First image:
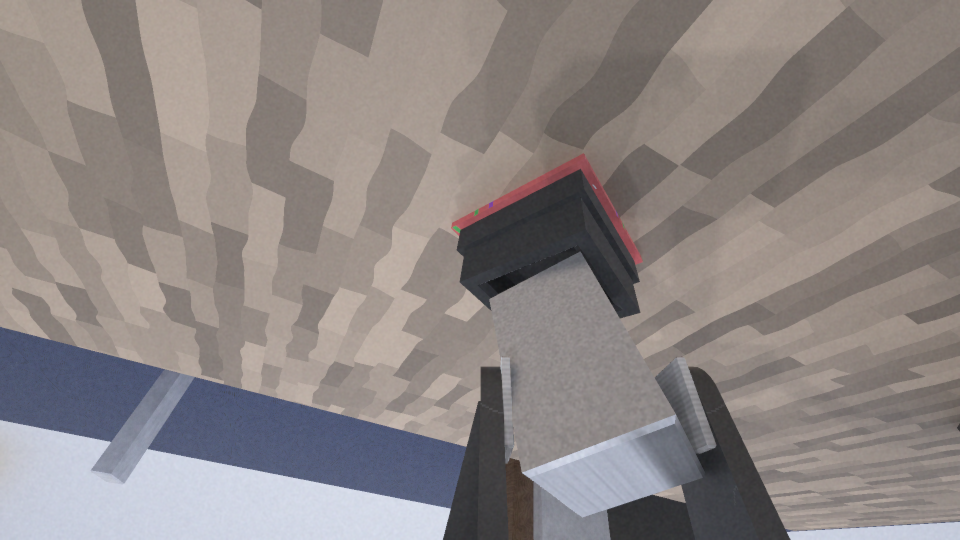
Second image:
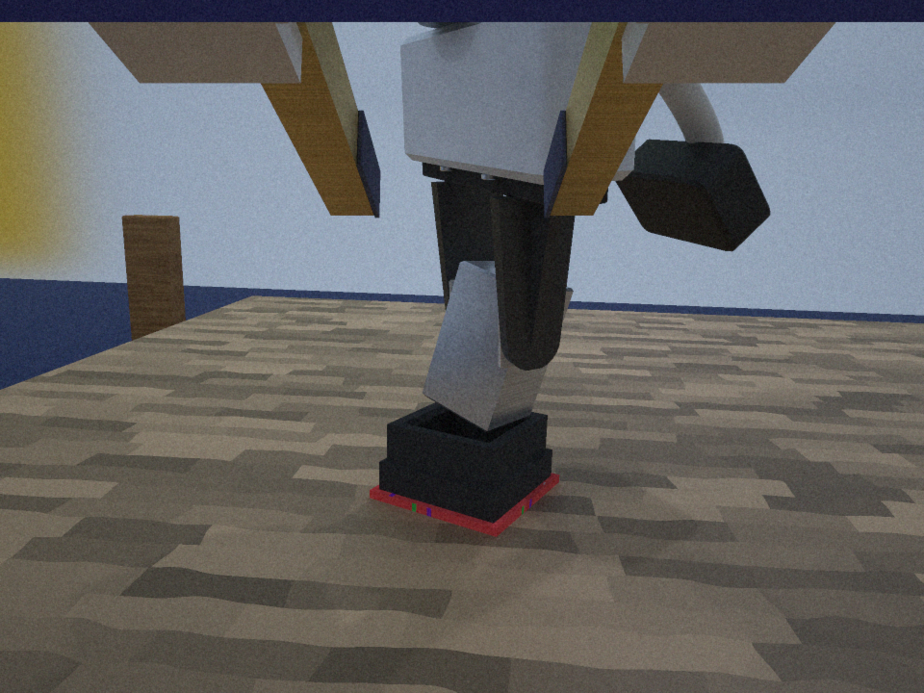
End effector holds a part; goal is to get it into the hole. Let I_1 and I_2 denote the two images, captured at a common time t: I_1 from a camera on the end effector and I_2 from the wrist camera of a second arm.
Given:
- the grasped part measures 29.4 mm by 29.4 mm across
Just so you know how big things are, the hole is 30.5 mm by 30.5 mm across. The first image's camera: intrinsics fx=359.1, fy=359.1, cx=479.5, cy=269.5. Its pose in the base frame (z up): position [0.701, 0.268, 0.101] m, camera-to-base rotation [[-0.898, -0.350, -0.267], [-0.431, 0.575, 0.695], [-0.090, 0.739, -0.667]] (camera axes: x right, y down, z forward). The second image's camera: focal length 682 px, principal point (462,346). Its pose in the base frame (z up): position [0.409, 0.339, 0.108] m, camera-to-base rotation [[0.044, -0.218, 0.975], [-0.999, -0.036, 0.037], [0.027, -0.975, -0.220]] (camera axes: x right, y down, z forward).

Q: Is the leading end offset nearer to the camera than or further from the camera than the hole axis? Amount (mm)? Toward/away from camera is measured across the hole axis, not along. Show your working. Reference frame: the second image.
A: The second image: leading end at (476,406), hole at (469,419)
The first image: leading end at (553,304), hole at (551,297)
Let g be the gap along the axis, d the offset away from the second image's camera, and s the offset to the right in the second image
s ≈ 2.3 mm
In the second image it looks 4.7 mm out along the axis: 0.95 g + 0.32 d = 4.7
In the first image it looks 0.4 mm across the axis (right is positive): -0.82 d + 0.57 s = 0.4
Solving: g = 4.6 mm, d = 1.1 mm
Answer: 1.1 mm further
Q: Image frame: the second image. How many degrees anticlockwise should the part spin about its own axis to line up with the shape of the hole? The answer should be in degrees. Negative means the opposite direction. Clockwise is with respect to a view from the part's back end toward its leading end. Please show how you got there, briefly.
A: Across its leading end, its midline runs from (447,390) to (507,423)
Matched to the hole, that would run from (445,390) to (508,423)
So it's rolled about 5° clockwise
Answer: 5
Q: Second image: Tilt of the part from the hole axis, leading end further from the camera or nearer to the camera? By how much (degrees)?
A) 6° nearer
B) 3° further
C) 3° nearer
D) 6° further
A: D
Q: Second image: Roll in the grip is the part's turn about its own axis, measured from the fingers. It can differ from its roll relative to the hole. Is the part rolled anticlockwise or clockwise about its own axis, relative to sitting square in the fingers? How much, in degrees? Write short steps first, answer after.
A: Across its leading end, its midline runs from (447,390) to (507,423)
Square in the fingers, that would run from (462,389) to (491,425)
So it's rolled about 31° anticlockwise
Answer: 31° anticlockwise
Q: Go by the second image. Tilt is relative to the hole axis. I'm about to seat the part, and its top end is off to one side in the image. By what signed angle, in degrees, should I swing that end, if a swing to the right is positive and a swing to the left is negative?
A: -15°
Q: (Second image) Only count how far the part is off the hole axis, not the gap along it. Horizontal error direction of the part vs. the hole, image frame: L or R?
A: R
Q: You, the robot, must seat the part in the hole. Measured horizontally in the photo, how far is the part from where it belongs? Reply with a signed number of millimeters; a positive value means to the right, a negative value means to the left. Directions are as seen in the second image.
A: +2.3 mm
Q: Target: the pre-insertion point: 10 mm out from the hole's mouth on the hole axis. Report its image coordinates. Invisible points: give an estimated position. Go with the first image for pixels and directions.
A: (552,323)
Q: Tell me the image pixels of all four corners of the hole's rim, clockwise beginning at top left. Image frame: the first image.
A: (486,286), (574,252), (615,308), (533,332)
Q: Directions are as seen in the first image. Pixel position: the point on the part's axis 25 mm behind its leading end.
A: (579,370)
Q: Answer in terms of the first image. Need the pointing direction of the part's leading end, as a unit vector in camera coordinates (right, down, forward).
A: [-0.10, -0.60, 0.80]
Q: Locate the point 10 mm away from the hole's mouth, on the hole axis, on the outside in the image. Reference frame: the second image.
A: (470,392)
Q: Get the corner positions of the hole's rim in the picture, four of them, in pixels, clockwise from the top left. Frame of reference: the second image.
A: (411,422), (455,401), (525,416), (486,440)
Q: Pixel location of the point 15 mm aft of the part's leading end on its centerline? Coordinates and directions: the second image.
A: (488,369)
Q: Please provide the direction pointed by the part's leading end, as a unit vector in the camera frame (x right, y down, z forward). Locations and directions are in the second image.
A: [-0.28, 0.91, 0.31]
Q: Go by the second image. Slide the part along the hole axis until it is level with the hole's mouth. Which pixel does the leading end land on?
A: (476,418)
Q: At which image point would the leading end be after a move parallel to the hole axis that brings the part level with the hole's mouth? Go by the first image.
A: (552,292)
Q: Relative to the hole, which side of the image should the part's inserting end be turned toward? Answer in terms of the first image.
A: Right
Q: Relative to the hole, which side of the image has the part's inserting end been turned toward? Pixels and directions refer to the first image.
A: Left
